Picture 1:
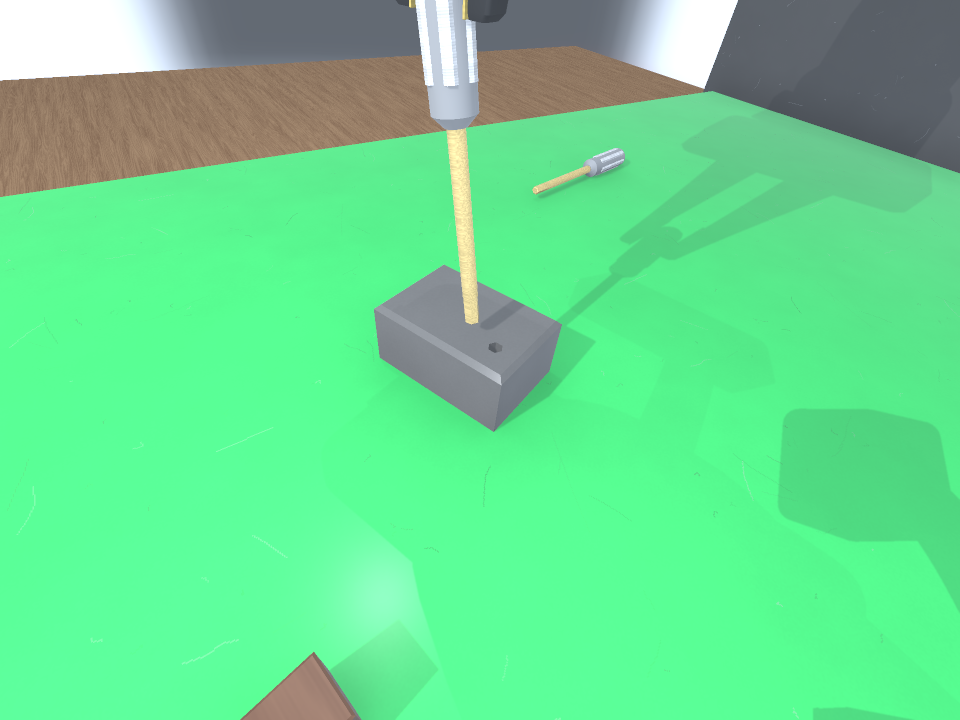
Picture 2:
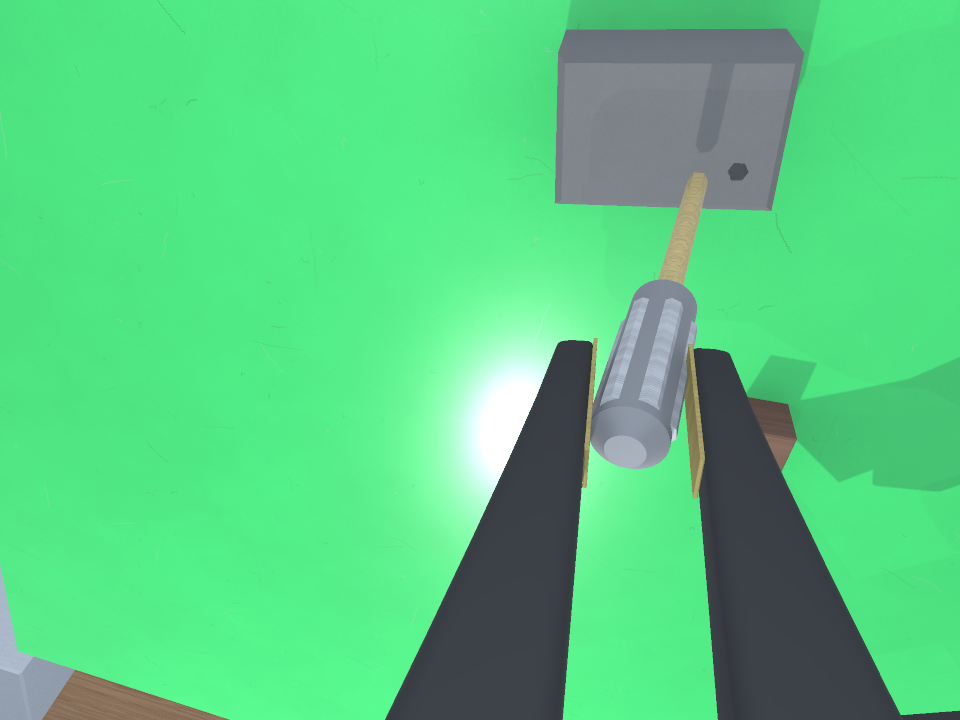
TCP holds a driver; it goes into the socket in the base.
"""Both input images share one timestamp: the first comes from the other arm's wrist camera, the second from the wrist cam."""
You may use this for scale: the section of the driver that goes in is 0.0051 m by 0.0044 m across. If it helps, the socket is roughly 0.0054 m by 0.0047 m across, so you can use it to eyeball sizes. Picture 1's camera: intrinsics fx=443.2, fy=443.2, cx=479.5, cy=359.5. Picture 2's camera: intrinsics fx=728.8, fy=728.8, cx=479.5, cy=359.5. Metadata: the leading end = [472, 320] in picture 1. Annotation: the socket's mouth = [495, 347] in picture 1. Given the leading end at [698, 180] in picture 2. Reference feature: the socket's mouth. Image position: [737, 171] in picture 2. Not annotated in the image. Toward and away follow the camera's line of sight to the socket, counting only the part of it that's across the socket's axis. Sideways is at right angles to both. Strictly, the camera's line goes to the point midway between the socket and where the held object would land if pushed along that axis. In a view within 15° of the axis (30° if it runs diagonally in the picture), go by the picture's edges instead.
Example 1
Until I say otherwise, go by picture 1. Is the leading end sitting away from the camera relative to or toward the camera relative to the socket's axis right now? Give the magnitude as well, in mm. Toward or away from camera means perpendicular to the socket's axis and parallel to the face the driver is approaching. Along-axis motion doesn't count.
away, 5 mm

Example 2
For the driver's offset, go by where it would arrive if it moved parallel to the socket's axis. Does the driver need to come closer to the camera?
Yes.

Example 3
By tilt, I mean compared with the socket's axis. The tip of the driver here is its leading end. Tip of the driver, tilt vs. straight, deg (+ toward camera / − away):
4.8°

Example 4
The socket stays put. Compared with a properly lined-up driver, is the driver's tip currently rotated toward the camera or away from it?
The tip is rotated 4.8° toward the camera.

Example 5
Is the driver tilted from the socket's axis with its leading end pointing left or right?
right

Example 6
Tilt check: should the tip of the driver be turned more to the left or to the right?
left
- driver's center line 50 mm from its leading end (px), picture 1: [459, 169]
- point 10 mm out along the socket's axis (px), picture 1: [498, 325]
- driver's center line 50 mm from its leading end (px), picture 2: [672, 274]
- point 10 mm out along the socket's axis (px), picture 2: [742, 187]
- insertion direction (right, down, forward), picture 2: [0.17, -0.58, 0.79]
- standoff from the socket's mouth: 6 mm
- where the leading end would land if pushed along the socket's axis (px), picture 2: [696, 171]
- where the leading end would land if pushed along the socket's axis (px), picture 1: [471, 334]
